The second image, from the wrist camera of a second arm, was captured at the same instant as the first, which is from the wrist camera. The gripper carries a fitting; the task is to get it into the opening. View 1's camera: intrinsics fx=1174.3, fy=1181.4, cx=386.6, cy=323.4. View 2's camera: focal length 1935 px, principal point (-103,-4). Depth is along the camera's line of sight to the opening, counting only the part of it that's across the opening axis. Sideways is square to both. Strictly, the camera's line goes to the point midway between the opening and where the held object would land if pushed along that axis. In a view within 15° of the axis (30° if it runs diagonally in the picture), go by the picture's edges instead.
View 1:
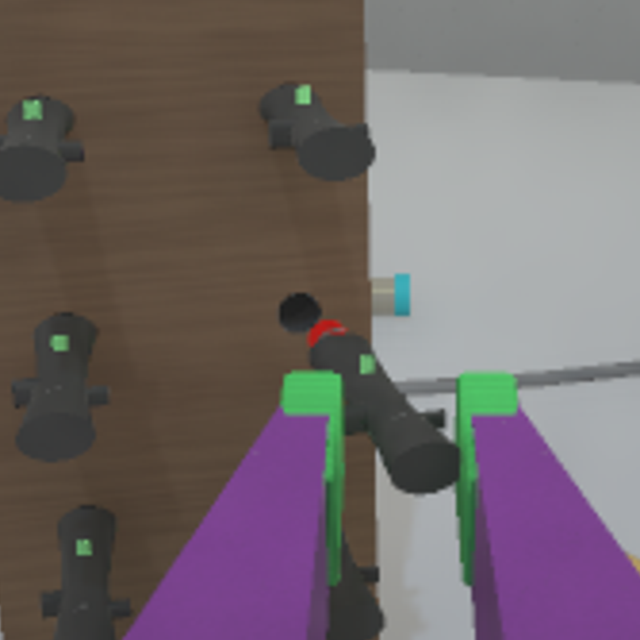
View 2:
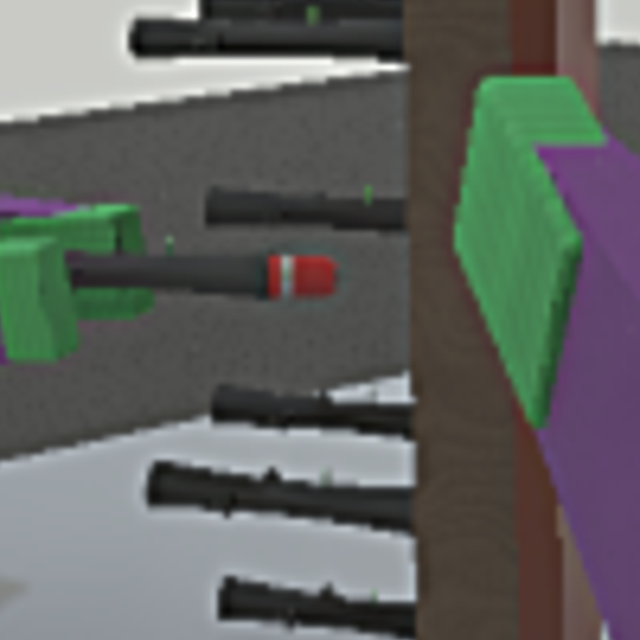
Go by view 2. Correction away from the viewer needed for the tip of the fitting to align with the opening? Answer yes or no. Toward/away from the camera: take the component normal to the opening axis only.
Yes
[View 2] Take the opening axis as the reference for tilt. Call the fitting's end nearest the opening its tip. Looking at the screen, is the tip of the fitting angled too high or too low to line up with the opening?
Too high
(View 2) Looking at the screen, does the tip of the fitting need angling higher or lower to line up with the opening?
Lower
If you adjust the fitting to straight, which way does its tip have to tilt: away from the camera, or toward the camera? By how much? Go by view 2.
Toward the camera, 4 degrees
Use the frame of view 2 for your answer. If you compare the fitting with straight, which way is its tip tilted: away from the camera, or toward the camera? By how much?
Away from the camera, 4 degrees
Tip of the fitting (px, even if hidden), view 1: (324,334)
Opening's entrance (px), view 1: (299,313)
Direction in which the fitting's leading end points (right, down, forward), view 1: [-0.30, -0.31, 0.90]
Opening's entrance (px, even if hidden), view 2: (423,280)
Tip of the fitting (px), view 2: (335,278)
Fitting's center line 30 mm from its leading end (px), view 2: (132,271)
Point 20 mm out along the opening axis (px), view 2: (284,272)
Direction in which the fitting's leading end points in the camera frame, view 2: [0.94, -0.01, -0.33]
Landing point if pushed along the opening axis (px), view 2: (421,283)
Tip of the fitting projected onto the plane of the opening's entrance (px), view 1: (312,311)
